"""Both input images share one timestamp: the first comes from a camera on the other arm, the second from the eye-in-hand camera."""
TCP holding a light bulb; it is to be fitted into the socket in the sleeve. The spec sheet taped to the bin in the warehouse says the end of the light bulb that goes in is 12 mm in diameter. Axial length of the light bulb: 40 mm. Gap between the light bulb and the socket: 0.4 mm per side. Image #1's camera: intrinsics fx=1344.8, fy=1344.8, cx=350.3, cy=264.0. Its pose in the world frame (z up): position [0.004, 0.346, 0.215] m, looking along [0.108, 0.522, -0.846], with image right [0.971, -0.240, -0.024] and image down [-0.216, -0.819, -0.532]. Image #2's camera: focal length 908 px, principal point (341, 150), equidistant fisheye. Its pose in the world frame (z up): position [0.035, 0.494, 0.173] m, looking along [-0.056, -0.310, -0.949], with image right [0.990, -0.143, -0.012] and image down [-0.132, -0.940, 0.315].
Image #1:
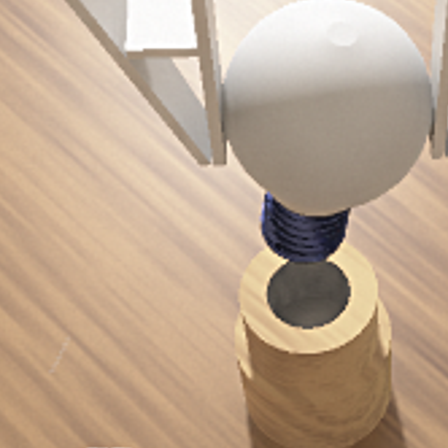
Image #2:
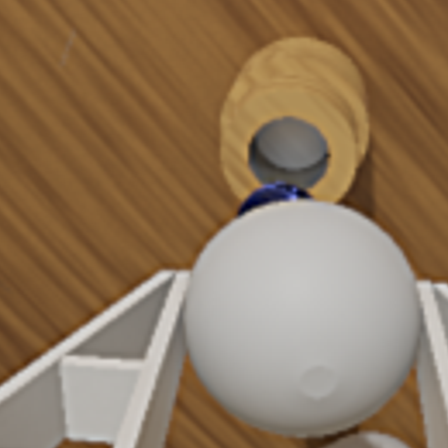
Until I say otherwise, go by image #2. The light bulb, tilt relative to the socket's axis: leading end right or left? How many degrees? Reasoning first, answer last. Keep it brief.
Leading end at (278, 221)
30 mm back along its center line: (305, 331)
If it were straight, that would be at (257, 332)
The difference has a component of 47.5 px right
At about 9.59 px/mm, that's 47.5 / 9.59 = 5.0 mm
Its back end leans asin(5.0 / 30) = 10° that way, so its leading end points left
Answer: Left, 10°
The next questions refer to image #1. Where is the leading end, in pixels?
(302, 230)
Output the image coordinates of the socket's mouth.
(308, 292)
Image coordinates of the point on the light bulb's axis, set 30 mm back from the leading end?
(330, 89)
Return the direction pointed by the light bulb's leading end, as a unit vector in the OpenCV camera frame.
[-0.14, 0.54, 0.83]
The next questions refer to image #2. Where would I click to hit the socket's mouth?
(288, 156)
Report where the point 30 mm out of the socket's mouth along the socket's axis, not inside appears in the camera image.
(272, 233)
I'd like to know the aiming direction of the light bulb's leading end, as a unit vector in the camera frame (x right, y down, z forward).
[-0.16, -0.31, 0.94]
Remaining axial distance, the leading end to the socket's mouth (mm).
20.6 mm
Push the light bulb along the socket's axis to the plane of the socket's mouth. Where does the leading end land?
(288, 170)
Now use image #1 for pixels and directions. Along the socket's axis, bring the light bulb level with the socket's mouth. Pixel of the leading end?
(309, 305)
